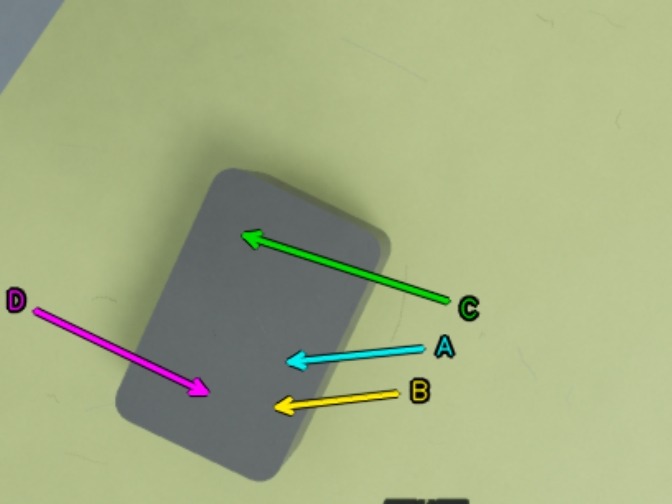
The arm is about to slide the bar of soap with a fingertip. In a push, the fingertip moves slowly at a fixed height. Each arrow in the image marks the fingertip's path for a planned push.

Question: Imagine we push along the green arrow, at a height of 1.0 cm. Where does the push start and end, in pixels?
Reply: From [447, 301] to [245, 235]

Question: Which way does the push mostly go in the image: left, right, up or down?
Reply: left

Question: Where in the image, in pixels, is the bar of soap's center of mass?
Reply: [259, 321]

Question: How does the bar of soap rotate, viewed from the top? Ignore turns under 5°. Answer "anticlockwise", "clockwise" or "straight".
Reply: anticlockwise
